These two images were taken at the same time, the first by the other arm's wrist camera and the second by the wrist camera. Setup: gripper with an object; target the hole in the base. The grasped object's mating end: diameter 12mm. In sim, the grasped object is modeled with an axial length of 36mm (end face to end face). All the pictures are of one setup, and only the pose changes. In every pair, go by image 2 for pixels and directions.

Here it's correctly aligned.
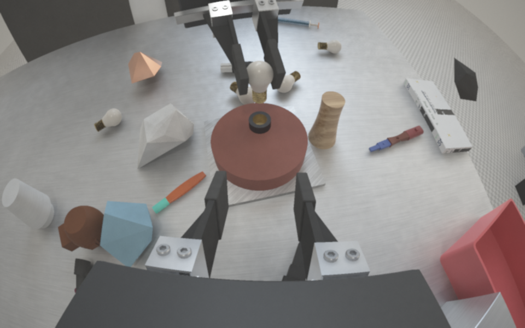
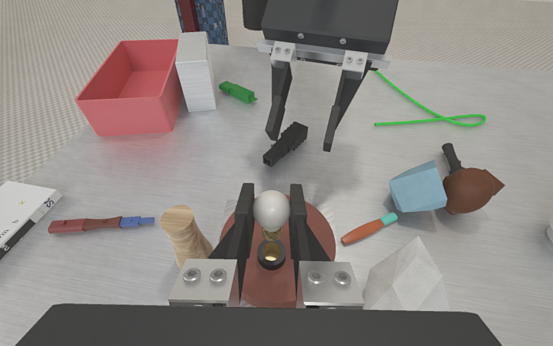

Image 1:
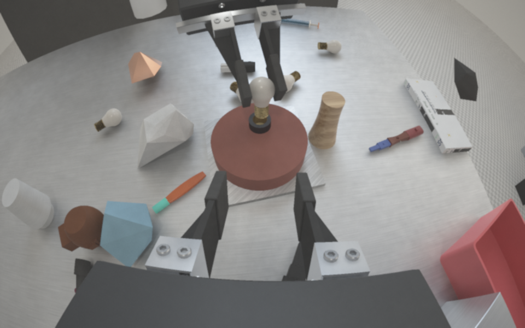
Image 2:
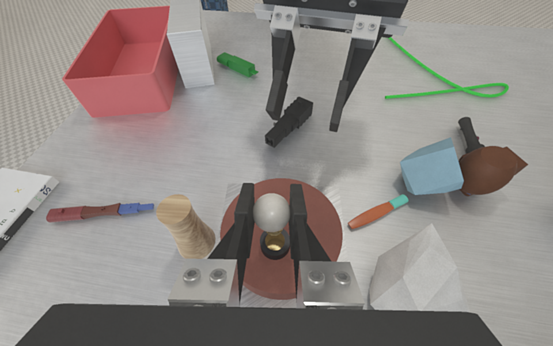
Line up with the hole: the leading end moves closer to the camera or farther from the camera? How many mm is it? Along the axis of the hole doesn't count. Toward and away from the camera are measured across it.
closer, 5 mm
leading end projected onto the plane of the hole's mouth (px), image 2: x=274, y=234

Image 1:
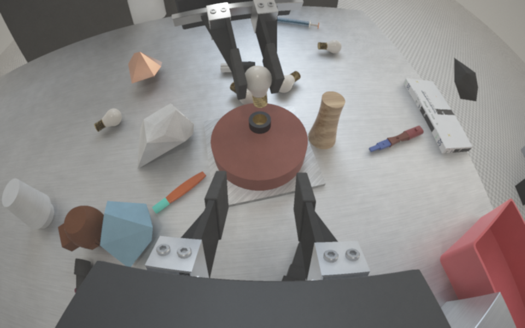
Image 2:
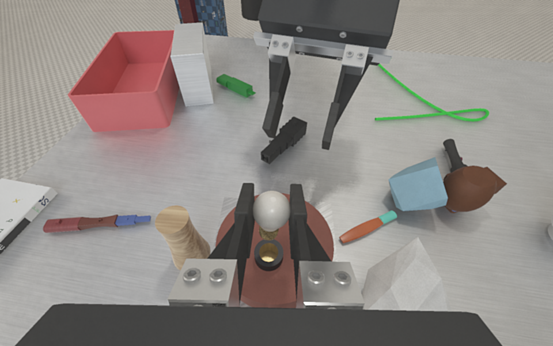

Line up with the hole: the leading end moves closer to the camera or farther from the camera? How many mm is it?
closer, 3 mm
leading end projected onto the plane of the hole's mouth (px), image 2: x=268, y=247

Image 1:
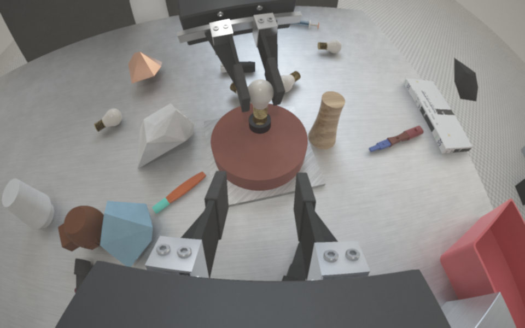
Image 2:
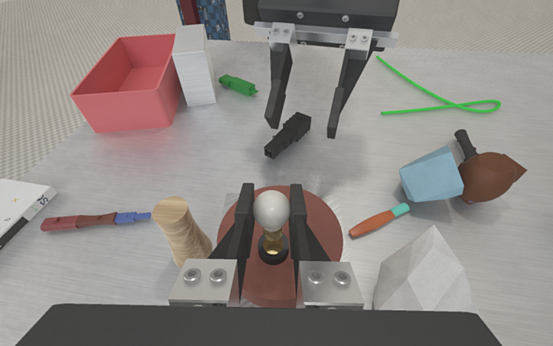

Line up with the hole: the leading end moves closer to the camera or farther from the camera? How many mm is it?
closer, 3 mm
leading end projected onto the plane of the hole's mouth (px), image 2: x=273, y=240

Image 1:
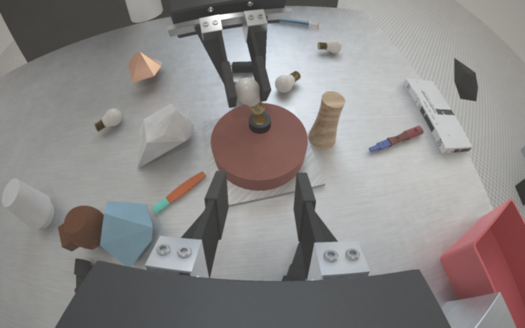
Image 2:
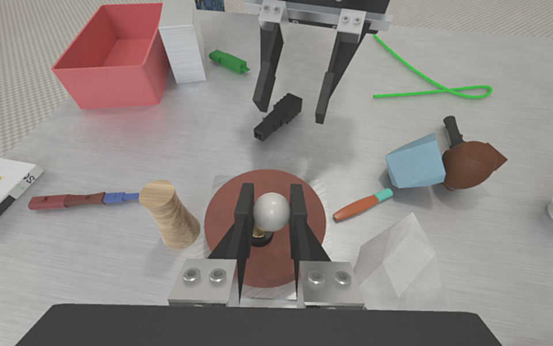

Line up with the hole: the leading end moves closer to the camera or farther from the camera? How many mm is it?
farther, 4 mm
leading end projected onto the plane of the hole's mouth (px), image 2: x=257, y=233
